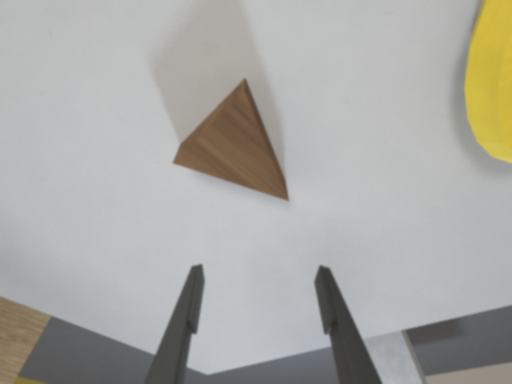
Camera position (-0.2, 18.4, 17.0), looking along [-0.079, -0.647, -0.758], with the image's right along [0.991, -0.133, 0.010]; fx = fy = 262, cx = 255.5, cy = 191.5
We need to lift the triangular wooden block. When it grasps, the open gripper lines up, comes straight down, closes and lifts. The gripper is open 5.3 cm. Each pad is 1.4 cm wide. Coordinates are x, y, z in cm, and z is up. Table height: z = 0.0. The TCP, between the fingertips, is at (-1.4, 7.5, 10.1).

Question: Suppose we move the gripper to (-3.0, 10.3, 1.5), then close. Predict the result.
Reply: A finger hits the triangular wooden block on the way in.

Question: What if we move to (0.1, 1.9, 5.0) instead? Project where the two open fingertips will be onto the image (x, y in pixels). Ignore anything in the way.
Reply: (251, 250) and (321, 251)

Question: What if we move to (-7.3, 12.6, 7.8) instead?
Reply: (47, 169) and (172, 172)

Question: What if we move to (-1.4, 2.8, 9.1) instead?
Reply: (226, 299) and (311, 300)

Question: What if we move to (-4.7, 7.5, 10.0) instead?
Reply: (138, 275) and (248, 276)
